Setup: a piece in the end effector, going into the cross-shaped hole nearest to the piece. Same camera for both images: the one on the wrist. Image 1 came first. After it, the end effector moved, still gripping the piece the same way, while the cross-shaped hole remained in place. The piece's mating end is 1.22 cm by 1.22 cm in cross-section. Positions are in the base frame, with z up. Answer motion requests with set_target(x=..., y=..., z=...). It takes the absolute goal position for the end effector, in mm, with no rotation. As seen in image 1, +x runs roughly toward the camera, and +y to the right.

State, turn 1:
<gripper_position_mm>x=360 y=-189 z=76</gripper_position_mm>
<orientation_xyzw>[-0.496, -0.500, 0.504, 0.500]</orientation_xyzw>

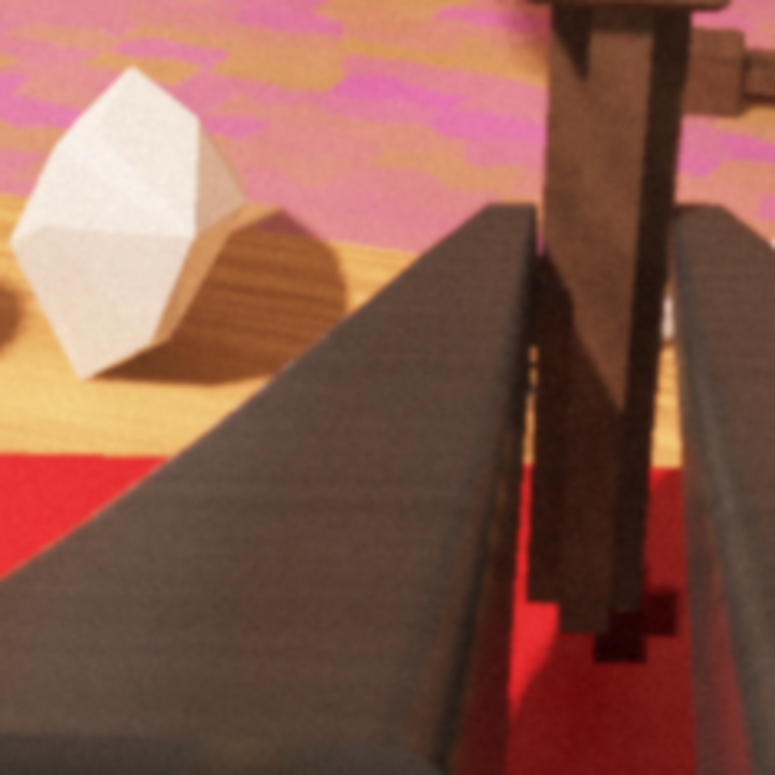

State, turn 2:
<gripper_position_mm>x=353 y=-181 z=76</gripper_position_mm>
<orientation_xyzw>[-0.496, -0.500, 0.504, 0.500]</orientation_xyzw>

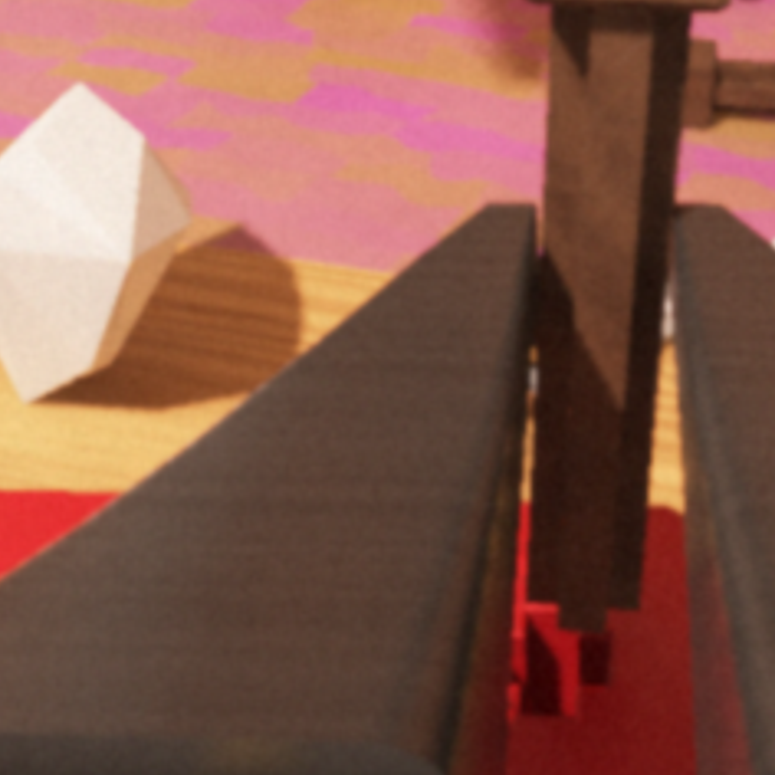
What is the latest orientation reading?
[-0.496, -0.500, 0.504, 0.500]
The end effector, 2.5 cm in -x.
set_target(x=328, y=-181, z=76)
